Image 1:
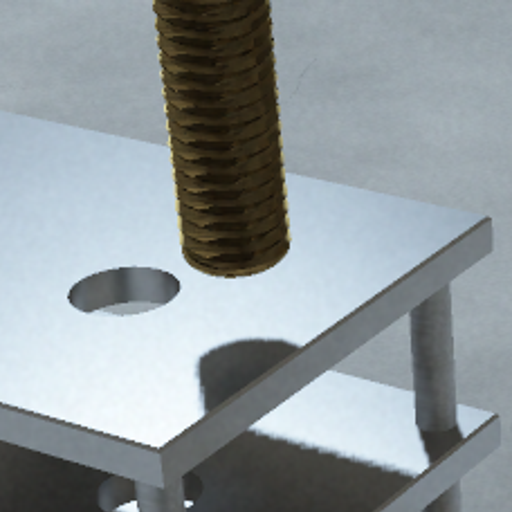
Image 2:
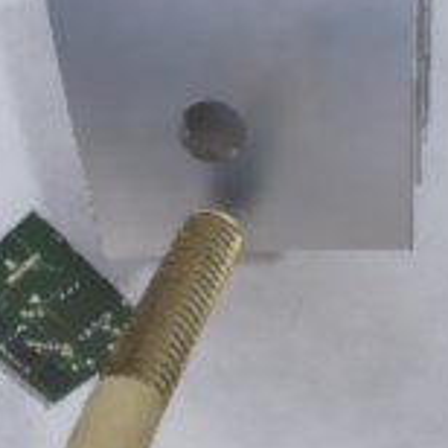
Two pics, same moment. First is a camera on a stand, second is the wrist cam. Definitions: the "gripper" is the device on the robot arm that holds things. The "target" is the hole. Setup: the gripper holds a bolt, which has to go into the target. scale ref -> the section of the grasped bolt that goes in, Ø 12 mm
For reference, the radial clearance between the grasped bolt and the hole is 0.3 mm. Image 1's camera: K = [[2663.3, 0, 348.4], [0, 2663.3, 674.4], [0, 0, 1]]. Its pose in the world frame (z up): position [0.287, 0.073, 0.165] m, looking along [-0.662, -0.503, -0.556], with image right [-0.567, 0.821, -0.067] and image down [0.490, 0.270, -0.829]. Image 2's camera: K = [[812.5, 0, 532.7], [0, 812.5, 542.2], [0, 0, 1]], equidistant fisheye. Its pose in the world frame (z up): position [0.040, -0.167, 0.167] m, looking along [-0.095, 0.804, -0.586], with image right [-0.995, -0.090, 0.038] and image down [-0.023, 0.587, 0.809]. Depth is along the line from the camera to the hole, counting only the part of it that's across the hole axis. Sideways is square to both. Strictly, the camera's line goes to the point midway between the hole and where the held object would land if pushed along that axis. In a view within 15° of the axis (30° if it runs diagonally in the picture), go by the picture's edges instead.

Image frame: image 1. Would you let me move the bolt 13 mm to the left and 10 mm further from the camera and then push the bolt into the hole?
Not yet. Tilt the bolt's tail end 8.2° further from the camera, pivoting on its tip. Then make that move, and push it straight in.
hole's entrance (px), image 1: (124, 291)
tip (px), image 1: (236, 249)
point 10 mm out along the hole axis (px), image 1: (113, 207)
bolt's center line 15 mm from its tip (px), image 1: (223, 125)
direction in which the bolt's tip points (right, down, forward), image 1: [0.06, 0.74, 0.67]
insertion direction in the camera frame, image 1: [0.07, 0.83, 0.56]
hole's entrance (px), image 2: (211, 132)
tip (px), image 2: (214, 233)
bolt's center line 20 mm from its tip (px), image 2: (172, 310)
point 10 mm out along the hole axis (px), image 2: (195, 158)
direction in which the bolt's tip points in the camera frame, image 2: [0.08, -0.85, 0.52]
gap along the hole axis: 8 mm
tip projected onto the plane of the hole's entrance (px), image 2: (225, 210)
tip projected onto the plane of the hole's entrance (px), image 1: (243, 319)
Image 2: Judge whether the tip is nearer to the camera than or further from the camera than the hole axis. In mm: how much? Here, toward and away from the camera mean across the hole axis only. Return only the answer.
13 mm further
